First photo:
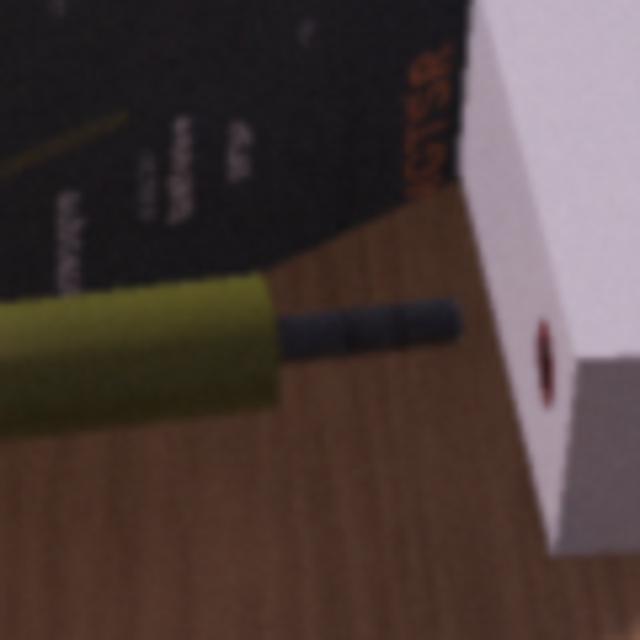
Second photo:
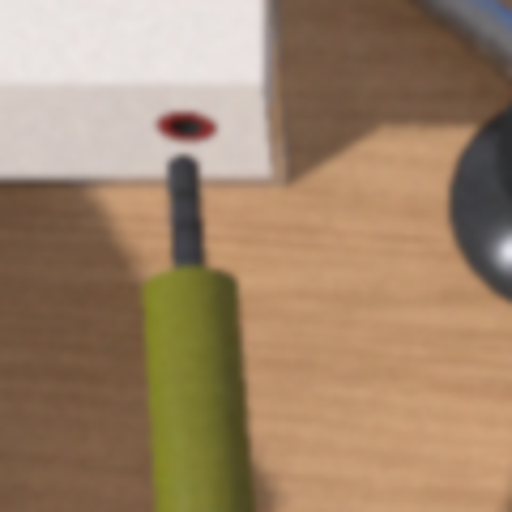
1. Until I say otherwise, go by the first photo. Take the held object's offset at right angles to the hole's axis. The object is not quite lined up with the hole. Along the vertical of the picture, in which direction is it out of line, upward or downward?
Upward
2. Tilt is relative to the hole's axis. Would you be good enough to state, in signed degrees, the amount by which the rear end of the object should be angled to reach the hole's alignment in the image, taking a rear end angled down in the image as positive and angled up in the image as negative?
-3°
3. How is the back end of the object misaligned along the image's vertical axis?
Tilted down
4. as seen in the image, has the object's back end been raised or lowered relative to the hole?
it's been lowered.
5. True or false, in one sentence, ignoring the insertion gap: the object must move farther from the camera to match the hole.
True, it must move farther from the camera.
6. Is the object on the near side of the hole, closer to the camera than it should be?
Yes
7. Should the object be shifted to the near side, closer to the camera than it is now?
No
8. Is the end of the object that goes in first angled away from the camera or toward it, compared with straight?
away
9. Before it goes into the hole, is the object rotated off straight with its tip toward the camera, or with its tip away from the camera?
It's rotated with its tip away from the camera.
